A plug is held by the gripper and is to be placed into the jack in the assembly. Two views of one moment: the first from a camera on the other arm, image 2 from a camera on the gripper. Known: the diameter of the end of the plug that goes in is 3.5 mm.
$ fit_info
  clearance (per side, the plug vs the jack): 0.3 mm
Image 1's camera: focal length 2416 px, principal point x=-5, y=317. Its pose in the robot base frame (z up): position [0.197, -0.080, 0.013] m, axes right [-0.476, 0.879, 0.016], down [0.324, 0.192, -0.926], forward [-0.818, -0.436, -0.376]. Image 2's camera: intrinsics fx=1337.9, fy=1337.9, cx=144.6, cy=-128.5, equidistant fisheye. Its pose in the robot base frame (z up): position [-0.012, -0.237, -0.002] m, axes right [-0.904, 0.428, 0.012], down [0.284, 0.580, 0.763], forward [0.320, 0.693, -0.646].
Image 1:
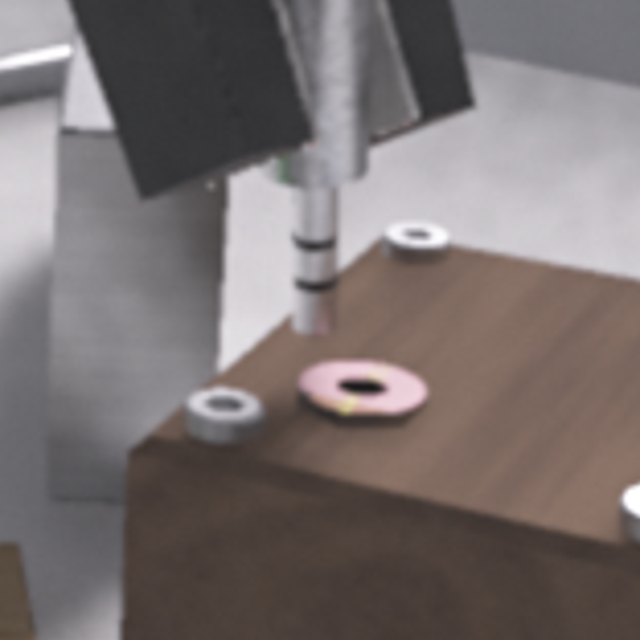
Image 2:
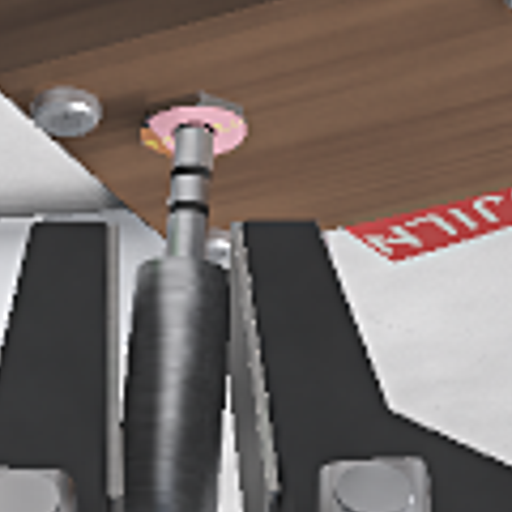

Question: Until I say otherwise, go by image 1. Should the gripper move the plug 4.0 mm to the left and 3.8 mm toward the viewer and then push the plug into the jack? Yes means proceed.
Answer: No. That move goes the wrong way. Tilt the plug's tail end 4° to the right and 4° away from the viewer, pivoting on its tip. Shift the plug 4.0 mm to the right and 3.8 mm toward the viewer. Then slide it straight in.
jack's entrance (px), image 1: x=362, y=387
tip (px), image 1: x=315, y=331
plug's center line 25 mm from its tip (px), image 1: x=314, y=33
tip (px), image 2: x=195, y=131
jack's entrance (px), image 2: x=193, y=132
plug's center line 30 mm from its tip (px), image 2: x=169, y=458
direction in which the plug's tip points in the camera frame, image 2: [0.08, -0.76, 0.64]
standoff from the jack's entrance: 3.0 mm
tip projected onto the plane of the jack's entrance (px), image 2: x=193, y=102
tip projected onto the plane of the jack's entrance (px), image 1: x=312, y=365

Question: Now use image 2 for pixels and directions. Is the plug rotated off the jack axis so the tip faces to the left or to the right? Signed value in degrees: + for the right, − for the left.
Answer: 6

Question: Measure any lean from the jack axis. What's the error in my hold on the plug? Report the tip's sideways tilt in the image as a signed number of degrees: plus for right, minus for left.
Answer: 6°
